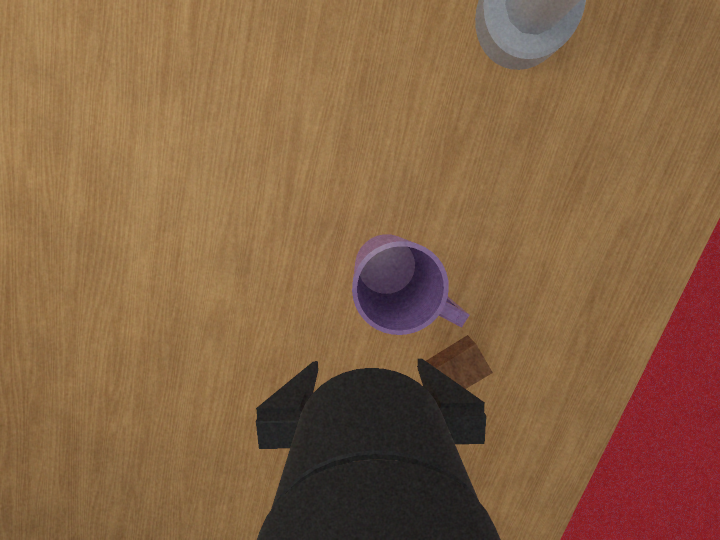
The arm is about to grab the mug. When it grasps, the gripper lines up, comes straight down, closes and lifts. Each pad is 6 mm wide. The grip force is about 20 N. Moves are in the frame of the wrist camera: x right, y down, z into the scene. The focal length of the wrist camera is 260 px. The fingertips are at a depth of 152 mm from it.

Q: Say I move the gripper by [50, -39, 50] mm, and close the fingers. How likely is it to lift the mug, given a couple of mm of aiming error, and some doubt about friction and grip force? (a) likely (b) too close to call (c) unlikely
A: a

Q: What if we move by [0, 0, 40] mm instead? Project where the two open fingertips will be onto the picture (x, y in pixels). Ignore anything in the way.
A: [326, 345] and [405, 343]

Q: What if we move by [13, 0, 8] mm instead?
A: [341, 360] and [435, 358]
